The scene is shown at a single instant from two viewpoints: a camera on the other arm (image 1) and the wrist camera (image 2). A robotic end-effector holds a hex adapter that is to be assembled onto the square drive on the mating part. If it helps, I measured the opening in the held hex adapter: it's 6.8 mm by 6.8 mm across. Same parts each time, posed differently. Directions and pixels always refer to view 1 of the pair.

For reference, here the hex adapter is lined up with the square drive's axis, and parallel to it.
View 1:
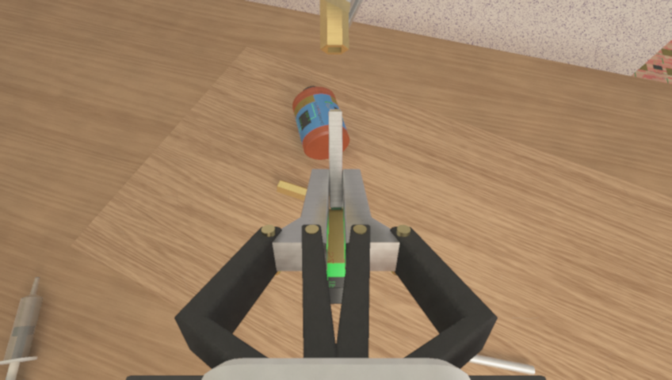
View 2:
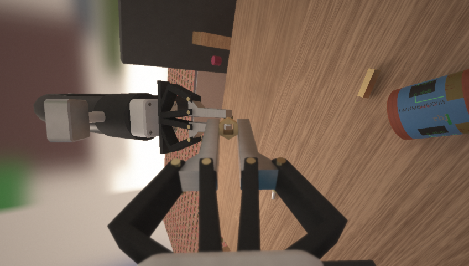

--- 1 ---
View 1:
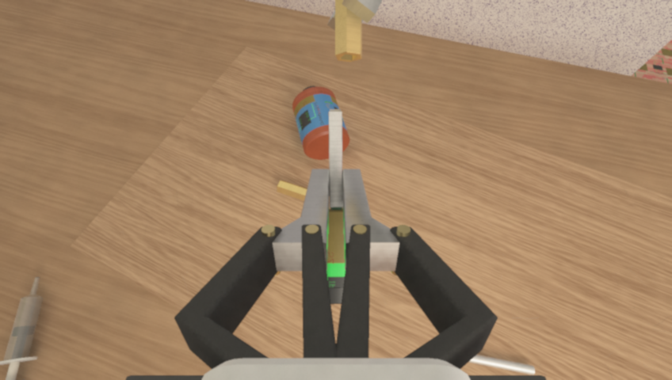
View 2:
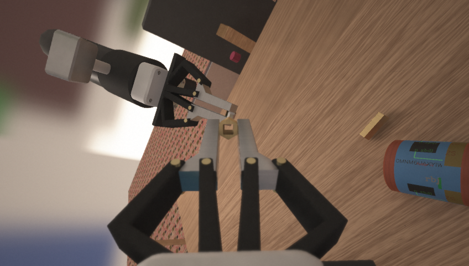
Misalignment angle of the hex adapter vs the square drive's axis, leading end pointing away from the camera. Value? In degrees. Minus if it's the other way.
1
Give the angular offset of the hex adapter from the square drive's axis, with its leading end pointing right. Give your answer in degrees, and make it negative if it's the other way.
0
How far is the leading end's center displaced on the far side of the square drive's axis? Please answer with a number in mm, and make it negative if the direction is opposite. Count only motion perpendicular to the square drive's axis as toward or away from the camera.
0
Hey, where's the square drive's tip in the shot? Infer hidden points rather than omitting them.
(335, 109)
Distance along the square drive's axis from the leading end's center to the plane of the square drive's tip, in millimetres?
25 mm

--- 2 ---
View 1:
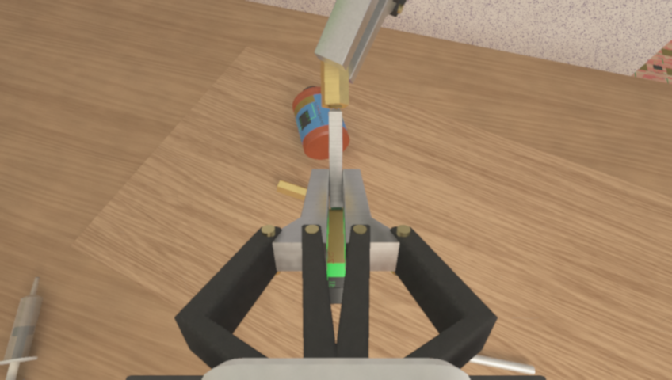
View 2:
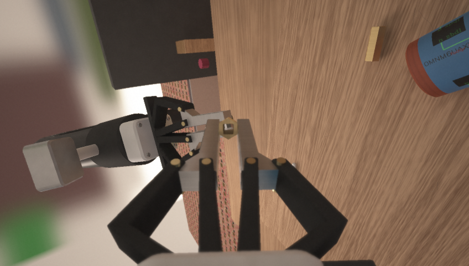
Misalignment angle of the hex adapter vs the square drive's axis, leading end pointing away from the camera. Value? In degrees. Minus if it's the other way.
0
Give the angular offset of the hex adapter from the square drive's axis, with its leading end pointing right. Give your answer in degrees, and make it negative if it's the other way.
1
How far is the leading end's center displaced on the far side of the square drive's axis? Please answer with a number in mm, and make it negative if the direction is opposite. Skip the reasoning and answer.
0
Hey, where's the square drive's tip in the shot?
(335, 109)
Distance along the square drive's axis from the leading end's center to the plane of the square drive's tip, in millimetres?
2 mm

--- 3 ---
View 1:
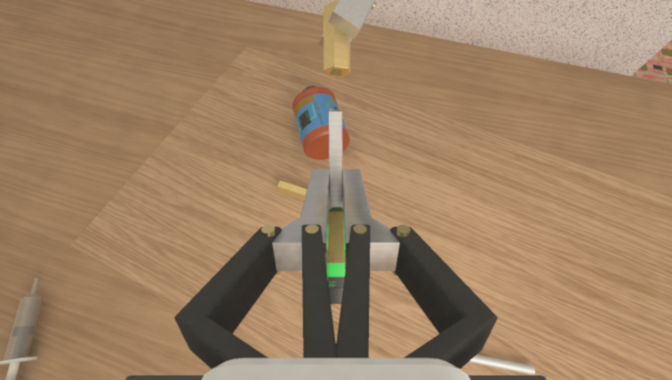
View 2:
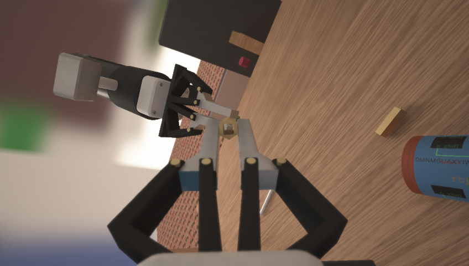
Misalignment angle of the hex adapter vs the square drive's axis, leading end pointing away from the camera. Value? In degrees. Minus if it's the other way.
-5
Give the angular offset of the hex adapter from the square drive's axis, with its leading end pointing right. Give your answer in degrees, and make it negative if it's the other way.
0
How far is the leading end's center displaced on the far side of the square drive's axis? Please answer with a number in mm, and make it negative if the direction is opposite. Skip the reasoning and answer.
1
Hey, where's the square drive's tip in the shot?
(335, 109)
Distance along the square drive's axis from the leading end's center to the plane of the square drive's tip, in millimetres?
18 mm
